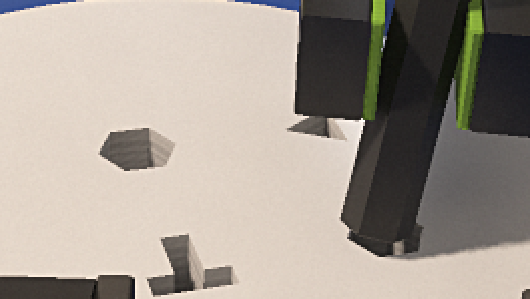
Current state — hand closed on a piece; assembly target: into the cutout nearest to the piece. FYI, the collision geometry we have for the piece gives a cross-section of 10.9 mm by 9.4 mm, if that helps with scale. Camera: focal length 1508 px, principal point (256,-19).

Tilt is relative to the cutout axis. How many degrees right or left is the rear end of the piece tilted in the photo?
7° right.
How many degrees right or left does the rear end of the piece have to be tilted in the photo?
7° left.
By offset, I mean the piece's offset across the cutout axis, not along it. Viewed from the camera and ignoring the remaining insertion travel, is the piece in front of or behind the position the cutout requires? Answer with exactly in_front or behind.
in_front
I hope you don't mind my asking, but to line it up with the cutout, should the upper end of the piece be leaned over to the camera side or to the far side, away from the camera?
Camera side
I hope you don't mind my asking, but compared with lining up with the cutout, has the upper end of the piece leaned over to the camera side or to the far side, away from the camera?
Far side
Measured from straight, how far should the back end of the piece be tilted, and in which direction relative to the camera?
17°, toward the camera
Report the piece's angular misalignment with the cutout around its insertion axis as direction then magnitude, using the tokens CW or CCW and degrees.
CW 23
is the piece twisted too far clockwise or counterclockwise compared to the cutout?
clockwise
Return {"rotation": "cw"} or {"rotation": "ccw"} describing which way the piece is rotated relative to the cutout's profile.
{"rotation": "cw"}
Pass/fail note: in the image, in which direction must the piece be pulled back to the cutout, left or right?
Right
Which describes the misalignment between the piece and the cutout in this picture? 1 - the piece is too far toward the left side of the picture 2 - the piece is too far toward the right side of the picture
1
